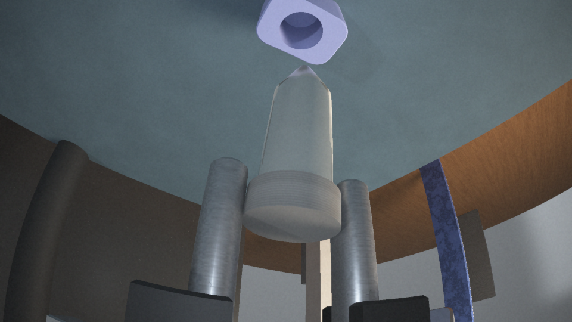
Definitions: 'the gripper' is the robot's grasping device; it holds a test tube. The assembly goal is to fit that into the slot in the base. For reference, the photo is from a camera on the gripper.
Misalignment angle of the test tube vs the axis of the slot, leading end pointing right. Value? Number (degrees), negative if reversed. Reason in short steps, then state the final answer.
Leading end at [304, 70]
50 mm back along its center line: [297, 159]
If it were straight, that would be at [307, 161]
The difference has a component of 10.1 px left
At about 3.12 px/mm, that's 10.1 / 3.12 = 3.2 mm
Its tail end leans asin(3.2 / 50) = 4° that way, so its leading end points right
=> 4
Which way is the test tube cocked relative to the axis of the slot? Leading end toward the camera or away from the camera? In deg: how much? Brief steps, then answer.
If it were straight, the test tube would be seen about 35° from end-on
It's seen about 34° from end-on
Its tail end leans 35 - 34 = 1° toward the camera, so its leading end points away from the camera
=> Away, 1°
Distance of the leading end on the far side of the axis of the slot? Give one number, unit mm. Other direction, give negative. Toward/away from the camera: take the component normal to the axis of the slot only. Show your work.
Leading end at [304, 70], slot at [301, 31]
Gap along the axis ≈ 43.4 mm
Pushed straight in, it lands at [302, 28]
Its miss has a component of 2.5 px toward the camera
Scale that way ≈ 1.48 px/mm
Offset = 2.5 / 1.48 = 1.7 mm
=> -1.7
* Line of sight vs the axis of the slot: 26°
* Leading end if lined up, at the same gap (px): [302, 73]
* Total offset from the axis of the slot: 2.0 mm
